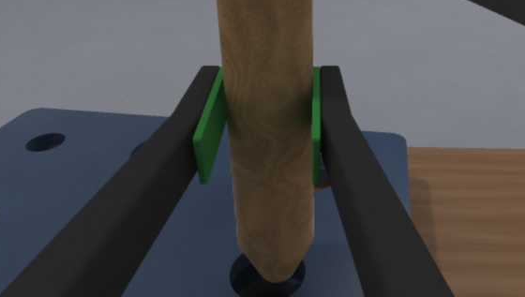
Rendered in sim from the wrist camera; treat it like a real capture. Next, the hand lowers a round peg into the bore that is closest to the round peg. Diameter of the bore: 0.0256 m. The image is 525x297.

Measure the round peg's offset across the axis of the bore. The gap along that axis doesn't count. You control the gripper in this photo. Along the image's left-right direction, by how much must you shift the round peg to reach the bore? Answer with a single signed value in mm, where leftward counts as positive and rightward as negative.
+3.3 mm
